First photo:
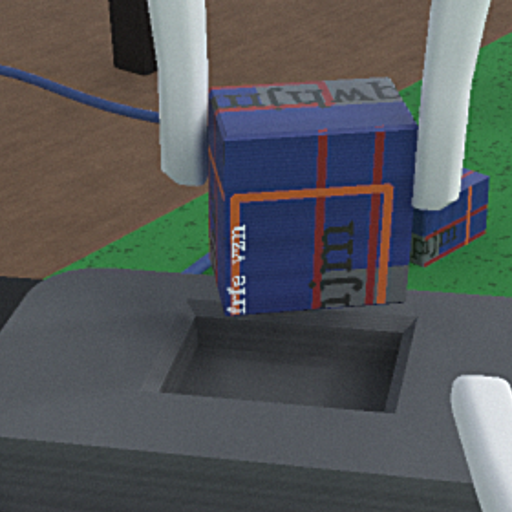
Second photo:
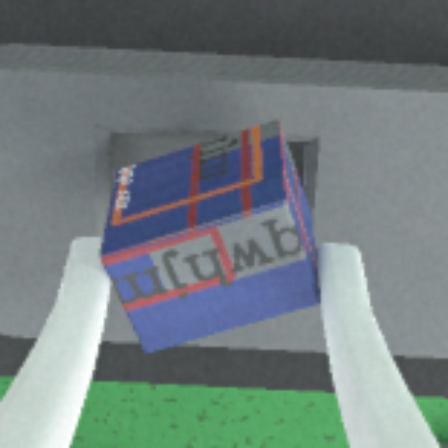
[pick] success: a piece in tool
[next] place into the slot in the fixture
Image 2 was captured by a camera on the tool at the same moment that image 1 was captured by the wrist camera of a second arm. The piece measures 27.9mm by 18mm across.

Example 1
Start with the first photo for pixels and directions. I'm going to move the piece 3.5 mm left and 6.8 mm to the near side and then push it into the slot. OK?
Not yet. Tilt the piece's tail end 2 deg left and 2 deg to the far side, pivoting on its leading end. Turn it 21 deg clockwise, as seen from its tail end. Then make that move, and guide it straight in.

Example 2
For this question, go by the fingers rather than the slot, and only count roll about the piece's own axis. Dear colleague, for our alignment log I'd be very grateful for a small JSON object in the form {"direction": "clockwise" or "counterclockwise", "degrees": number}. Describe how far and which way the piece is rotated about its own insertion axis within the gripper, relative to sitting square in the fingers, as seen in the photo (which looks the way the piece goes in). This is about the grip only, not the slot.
{"direction": "counterclockwise", "degrees": 21}

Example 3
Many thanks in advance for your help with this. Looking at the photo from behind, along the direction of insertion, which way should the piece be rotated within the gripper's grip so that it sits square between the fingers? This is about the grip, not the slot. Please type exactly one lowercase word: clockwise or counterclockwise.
clockwise

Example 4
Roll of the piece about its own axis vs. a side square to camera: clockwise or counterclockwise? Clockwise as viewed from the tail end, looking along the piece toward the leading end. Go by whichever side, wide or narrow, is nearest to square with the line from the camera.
Counterclockwise
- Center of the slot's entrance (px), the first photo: (283, 352)
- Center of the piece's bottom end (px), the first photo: (304, 281)
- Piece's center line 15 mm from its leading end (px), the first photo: (307, 195)
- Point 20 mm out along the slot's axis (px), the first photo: (281, 236)
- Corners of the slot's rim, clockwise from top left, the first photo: (194, 305), (403, 321), (383, 405), (155, 384)
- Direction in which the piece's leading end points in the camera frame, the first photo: [0.00, 0.80, 0.60]
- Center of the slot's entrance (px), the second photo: (205, 206)
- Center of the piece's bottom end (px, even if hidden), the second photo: (215, 190)
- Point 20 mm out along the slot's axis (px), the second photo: (197, 260)
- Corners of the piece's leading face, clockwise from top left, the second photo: (122, 170), (276, 121), (306, 209), (159, 254)
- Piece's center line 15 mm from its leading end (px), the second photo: (214, 233)
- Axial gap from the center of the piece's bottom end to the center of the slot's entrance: 8.7 mm
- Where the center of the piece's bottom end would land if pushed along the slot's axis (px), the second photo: (218, 169)
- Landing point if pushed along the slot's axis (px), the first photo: (305, 330)
